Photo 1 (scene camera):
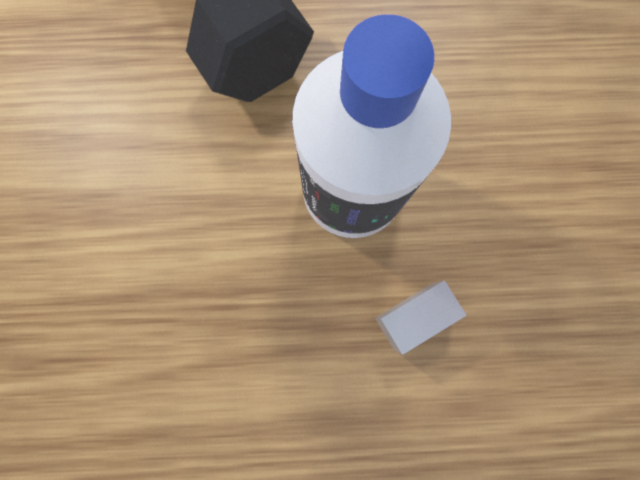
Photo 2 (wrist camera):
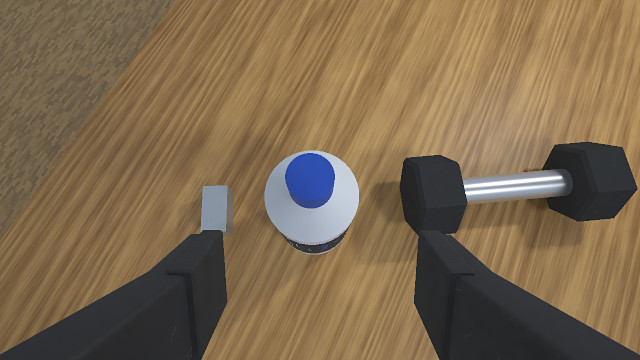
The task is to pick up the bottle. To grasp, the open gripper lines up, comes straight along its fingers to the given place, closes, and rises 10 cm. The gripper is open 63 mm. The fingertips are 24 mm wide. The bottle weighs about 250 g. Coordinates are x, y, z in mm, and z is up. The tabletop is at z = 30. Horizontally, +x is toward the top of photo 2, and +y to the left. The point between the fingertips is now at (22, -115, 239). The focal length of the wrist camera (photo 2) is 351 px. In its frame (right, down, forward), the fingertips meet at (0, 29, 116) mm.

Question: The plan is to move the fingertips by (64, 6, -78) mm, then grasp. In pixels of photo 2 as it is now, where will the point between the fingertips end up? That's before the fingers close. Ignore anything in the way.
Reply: (310, 163)

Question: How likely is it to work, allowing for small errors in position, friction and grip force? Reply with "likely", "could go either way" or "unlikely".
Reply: likely

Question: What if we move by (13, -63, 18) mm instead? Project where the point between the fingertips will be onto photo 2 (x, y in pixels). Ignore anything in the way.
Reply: (538, 220)

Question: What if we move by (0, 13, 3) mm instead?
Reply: (281, 267)

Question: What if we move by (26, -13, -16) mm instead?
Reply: (353, 201)

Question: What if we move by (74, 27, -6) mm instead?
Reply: (254, 82)

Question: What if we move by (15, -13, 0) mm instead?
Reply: (358, 222)

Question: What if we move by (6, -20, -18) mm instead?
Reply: (371, 254)

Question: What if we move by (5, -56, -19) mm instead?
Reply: (464, 255)

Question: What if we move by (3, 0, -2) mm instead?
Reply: (320, 259)
